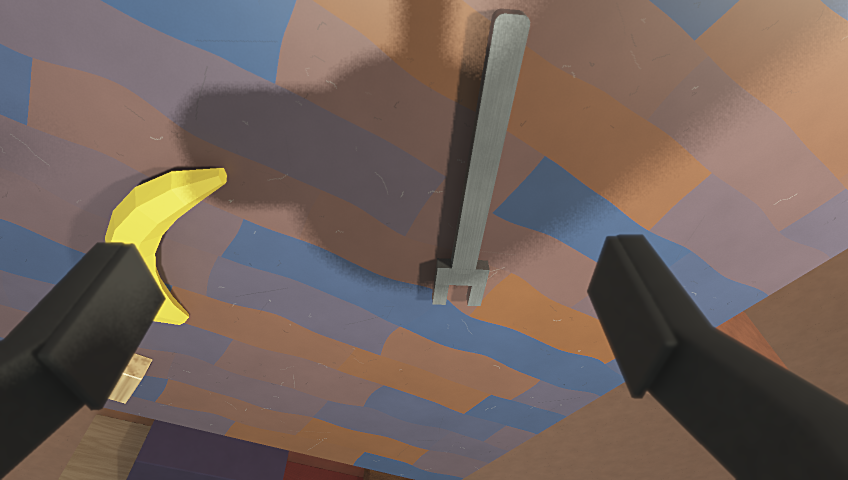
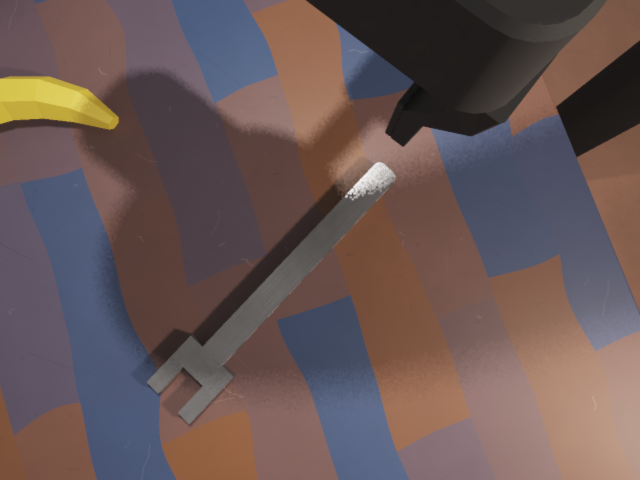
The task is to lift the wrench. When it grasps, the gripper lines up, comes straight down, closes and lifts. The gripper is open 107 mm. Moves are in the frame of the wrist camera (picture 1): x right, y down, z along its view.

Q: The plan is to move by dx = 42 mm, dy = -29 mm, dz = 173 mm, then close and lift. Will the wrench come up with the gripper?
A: Yes

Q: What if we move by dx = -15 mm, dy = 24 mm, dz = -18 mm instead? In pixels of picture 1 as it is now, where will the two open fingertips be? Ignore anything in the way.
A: (19, 401) and (558, 390)

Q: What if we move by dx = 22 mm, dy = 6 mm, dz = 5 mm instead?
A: (251, 293) and (671, 286)

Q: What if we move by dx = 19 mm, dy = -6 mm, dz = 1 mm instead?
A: (232, 245) and (669, 239)

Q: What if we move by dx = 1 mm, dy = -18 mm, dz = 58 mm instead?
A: (251, 212) and (536, 209)

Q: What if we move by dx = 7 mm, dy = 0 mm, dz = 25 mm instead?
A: (230, 265) and (586, 259)

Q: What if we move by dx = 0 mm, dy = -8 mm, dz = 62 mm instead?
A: (253, 239) and (531, 235)
